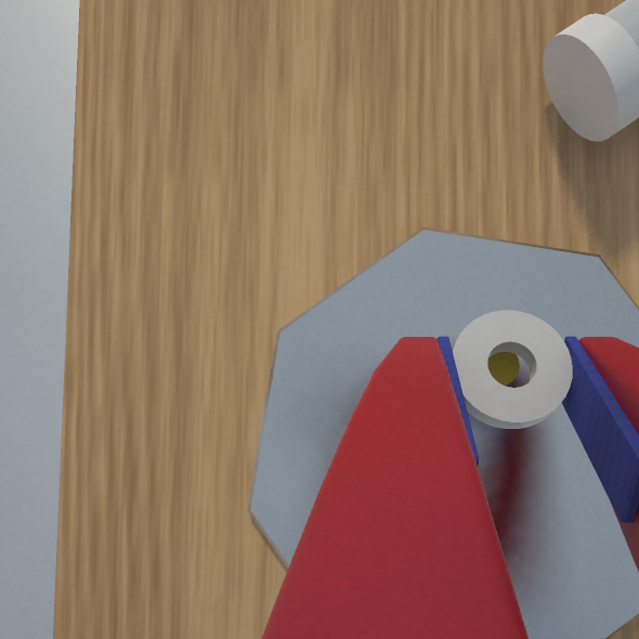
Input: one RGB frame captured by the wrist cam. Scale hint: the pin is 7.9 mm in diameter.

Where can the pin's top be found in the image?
(498, 365)

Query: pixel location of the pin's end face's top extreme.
(498, 344)

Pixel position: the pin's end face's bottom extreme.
(499, 386)

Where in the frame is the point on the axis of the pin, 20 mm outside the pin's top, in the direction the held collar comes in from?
(525, 355)

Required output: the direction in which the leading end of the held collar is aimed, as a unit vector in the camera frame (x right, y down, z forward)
[-0.01, 0.34, 0.94]

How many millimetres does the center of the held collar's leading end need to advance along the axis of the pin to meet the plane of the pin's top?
Unclear from nearly end-on: probably 0 to 6 mm. A look from the side would help.

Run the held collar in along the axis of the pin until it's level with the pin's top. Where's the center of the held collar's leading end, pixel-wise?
(501, 375)

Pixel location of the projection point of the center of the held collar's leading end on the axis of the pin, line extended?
(503, 363)

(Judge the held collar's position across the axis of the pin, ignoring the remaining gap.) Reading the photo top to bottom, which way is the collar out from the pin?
Toward the bottom

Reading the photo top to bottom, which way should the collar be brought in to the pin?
Toward the top

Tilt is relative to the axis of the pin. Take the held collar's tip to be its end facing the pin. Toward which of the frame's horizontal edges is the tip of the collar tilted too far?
Toward the bottom edge

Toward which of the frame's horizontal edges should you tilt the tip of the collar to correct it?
Toward the top edge
